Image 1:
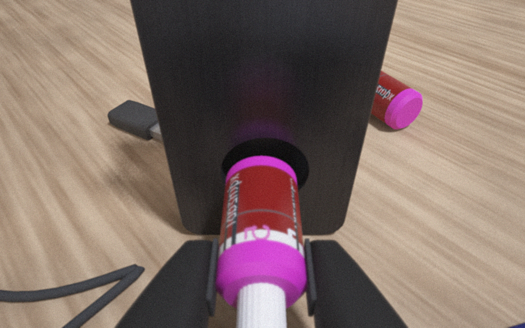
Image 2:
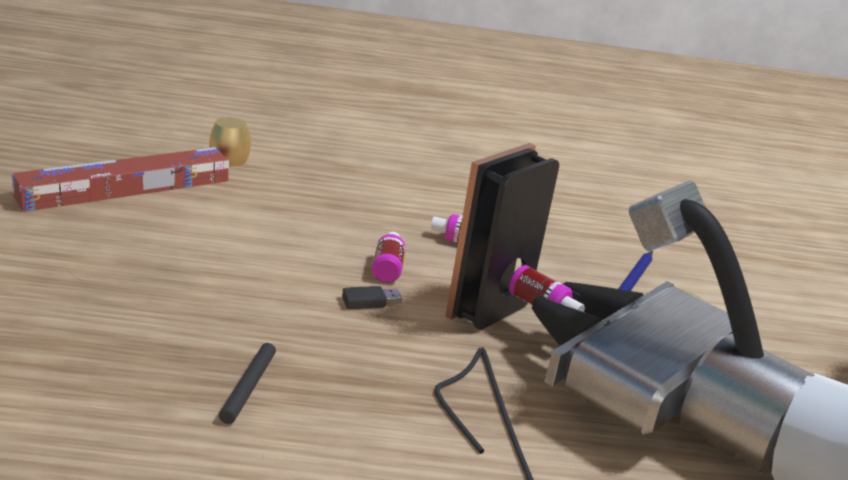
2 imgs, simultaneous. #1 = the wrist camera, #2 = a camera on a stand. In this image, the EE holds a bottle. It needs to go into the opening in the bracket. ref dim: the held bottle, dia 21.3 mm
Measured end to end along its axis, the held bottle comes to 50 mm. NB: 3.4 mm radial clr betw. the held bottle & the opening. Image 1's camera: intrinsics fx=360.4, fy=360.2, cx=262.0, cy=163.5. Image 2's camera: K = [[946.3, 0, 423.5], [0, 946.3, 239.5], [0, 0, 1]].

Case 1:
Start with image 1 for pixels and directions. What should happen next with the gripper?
It's lined up and straight, so slide it straight in.
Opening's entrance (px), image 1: (265, 172)
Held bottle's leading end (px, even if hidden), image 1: (261, 178)
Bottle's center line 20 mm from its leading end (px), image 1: (261, 230)
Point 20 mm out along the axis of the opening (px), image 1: (265, 221)
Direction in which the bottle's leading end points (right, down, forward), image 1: [0.00, -0.67, 0.75]
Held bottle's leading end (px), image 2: (517, 278)
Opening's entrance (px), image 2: (512, 277)
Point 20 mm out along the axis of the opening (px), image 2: (536, 290)
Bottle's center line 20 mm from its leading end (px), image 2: (541, 291)
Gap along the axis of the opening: 4.3 mm
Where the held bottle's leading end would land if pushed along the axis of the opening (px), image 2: (512, 275)
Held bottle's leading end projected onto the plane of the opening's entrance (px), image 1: (261, 168)
